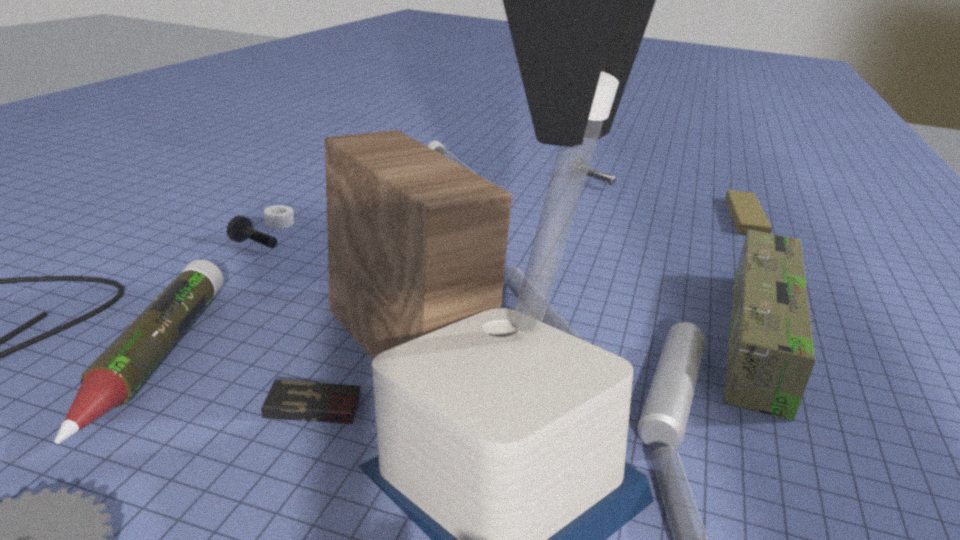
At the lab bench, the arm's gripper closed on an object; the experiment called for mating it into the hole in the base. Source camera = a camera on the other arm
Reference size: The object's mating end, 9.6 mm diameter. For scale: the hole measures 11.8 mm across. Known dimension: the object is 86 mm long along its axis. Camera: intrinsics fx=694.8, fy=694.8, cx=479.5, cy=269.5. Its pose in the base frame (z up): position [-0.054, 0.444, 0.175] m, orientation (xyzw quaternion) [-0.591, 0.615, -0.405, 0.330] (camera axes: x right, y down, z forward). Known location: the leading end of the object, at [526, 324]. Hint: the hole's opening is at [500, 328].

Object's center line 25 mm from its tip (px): [543, 264]
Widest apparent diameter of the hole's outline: 34 px
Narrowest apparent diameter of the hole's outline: 16 px
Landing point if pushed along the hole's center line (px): [526, 334]
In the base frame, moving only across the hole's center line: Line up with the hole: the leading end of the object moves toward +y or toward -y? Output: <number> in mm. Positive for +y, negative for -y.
7.9
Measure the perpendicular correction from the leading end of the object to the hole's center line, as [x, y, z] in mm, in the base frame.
[5.4, 7.9, -1.0]
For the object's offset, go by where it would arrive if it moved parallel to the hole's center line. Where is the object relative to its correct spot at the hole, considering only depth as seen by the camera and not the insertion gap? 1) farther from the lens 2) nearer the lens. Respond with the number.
2
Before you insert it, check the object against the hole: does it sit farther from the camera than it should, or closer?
Closer
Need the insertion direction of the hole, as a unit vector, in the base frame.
[-0.09, -0.07, -0.99]
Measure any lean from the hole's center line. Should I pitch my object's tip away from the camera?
No.
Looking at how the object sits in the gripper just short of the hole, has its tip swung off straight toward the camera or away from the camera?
Its tip has swung 14° away from the camera.
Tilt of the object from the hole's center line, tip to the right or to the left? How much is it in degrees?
11° left
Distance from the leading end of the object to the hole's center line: 9.6 mm
